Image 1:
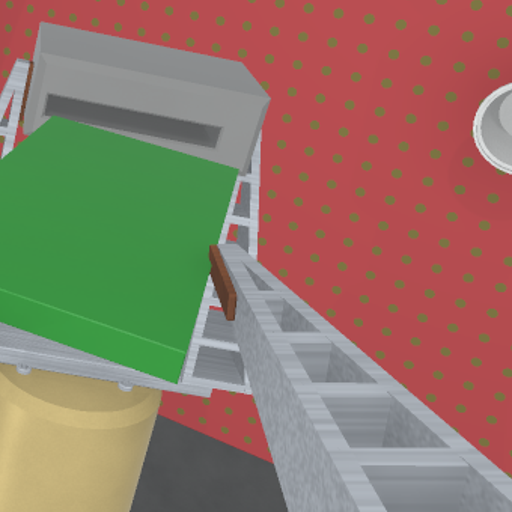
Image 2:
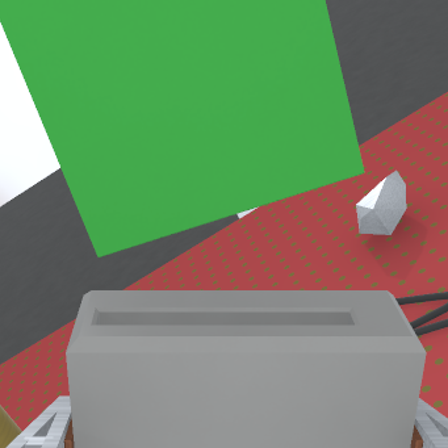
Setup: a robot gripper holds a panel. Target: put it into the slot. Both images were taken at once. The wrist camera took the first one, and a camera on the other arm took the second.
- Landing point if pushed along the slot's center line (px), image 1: [133, 123]
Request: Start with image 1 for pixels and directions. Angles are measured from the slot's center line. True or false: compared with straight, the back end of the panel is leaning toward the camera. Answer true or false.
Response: true
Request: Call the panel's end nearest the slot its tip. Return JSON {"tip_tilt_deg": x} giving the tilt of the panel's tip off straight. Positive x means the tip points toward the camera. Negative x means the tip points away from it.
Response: {"tip_tilt_deg": -10}
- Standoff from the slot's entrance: 21 mm
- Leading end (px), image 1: [141, 151]
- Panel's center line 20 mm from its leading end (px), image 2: [192, 104]
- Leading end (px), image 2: [227, 211]
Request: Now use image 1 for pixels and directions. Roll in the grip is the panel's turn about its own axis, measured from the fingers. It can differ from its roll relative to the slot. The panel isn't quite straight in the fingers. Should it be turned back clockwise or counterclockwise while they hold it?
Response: It should be turned back counterclockwise, 11 degrees.
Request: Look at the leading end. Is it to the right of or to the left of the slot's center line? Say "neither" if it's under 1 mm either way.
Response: neither
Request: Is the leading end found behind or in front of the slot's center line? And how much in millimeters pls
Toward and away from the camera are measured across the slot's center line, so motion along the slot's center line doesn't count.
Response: 0 mm
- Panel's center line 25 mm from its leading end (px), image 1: [120, 182]
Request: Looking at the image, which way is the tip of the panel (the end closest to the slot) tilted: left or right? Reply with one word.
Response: right
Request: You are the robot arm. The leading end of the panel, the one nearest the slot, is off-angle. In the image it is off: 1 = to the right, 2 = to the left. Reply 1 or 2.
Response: 1
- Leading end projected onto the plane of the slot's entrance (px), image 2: [224, 316]
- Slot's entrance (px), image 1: [133, 122]
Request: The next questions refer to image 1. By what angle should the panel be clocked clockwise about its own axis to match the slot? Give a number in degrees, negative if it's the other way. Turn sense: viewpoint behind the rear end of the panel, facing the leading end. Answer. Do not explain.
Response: 1
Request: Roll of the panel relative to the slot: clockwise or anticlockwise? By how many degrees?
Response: 1° anticlockwise
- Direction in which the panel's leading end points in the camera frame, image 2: [0.31, 0.85, 0.42]
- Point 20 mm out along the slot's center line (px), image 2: [227, 218]
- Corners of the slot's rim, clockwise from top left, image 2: [98, 308], [349, 308], [356, 323], [94, 323]
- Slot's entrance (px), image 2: [224, 315]
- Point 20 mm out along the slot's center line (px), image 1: [141, 149]
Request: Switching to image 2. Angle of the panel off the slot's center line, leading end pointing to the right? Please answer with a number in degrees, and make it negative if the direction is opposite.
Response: 18
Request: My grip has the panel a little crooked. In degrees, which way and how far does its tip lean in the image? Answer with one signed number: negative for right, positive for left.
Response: -18°
